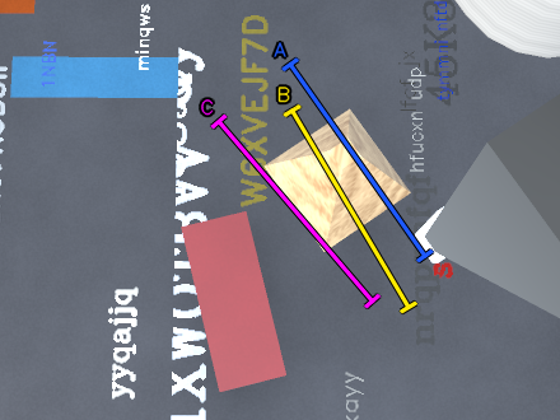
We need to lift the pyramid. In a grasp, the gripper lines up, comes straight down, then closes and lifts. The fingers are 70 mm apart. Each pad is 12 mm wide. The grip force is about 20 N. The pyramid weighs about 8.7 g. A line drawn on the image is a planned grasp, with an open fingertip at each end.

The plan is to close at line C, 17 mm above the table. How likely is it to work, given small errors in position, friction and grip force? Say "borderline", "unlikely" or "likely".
unlikely
